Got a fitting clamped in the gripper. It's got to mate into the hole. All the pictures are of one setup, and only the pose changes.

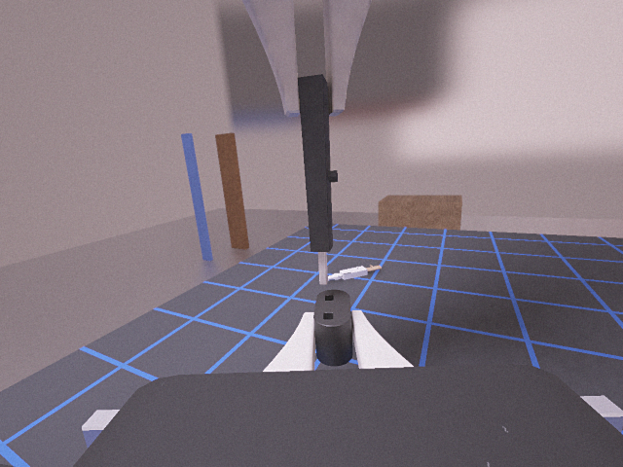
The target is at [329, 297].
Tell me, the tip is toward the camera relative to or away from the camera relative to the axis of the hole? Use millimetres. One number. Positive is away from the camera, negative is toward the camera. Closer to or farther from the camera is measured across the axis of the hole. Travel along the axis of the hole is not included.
1.4
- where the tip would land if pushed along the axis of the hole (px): [324, 296]

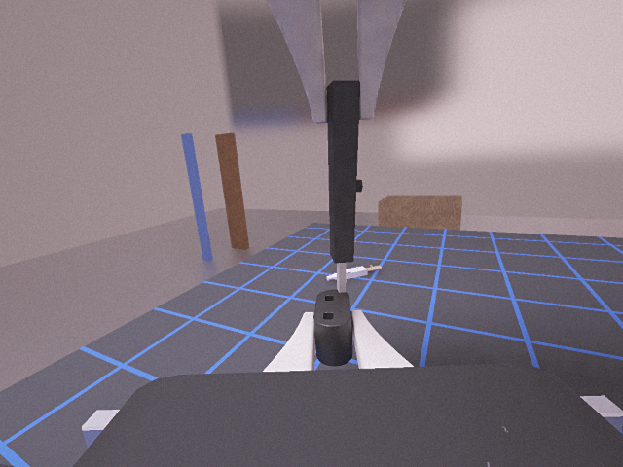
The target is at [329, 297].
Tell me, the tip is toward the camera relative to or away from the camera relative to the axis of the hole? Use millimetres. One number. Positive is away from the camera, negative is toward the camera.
1.2
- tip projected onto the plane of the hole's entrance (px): [341, 295]

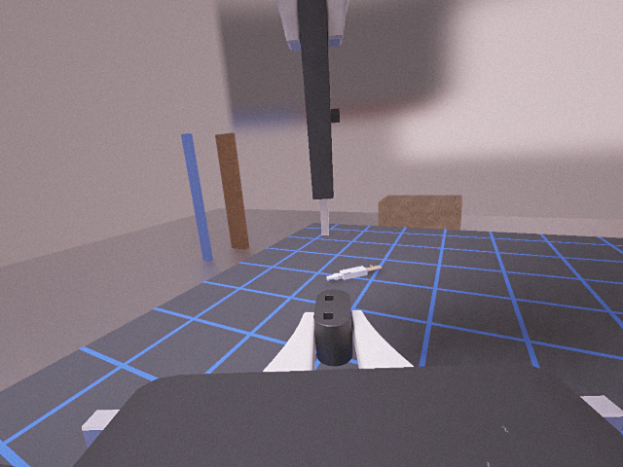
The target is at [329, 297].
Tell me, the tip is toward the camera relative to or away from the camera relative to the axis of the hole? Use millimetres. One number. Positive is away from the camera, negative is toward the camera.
0.0
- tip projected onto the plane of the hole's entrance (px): [329, 297]

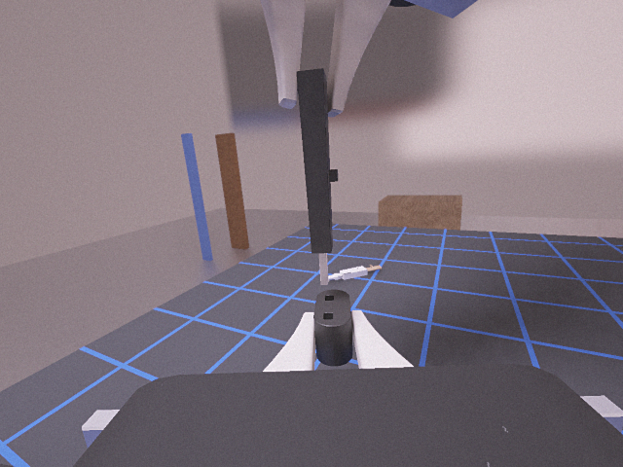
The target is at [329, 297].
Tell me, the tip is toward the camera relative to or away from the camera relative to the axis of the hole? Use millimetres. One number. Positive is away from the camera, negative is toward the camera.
-0.1
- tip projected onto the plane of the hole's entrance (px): [325, 297]

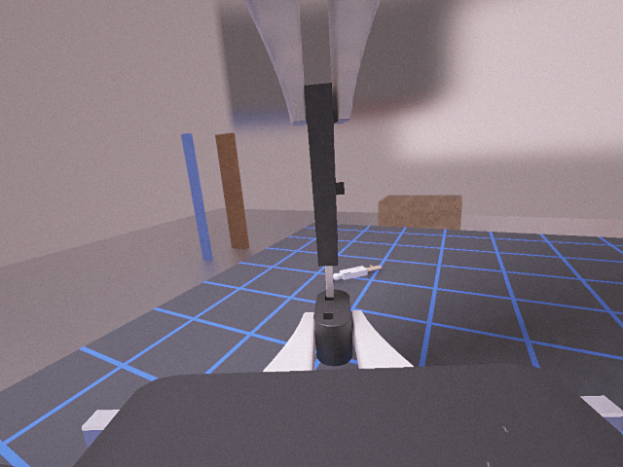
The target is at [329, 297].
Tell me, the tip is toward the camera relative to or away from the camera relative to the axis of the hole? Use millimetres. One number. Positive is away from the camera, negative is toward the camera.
-1.8
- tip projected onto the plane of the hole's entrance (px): [330, 299]

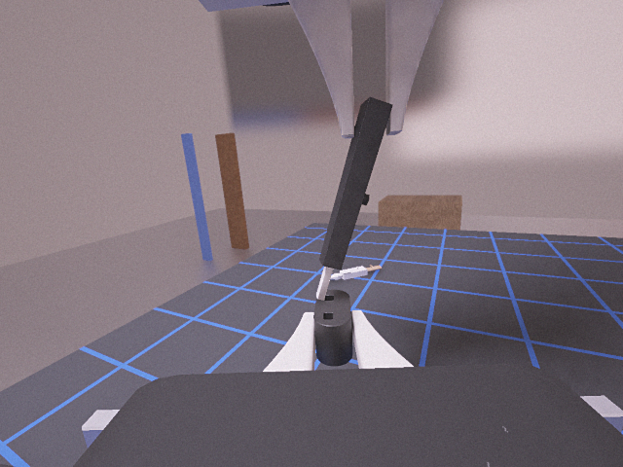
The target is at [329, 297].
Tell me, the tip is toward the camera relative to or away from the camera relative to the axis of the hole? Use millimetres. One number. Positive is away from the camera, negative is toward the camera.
-2.2
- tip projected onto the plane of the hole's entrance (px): [320, 300]

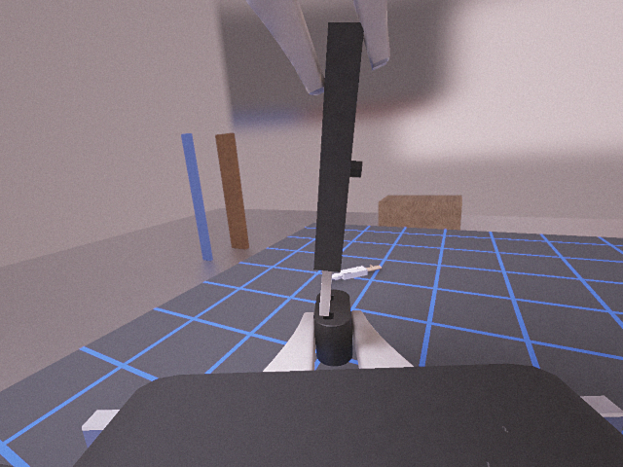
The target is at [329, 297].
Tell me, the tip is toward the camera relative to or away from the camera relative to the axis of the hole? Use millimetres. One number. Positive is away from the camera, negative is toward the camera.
-33.0
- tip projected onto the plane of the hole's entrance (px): [326, 344]

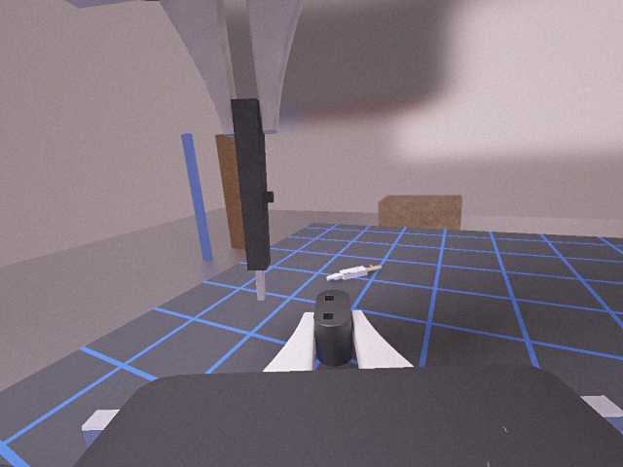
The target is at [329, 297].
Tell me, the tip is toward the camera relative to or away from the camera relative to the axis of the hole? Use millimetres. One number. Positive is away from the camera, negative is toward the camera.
5.6
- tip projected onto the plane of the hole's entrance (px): [261, 298]
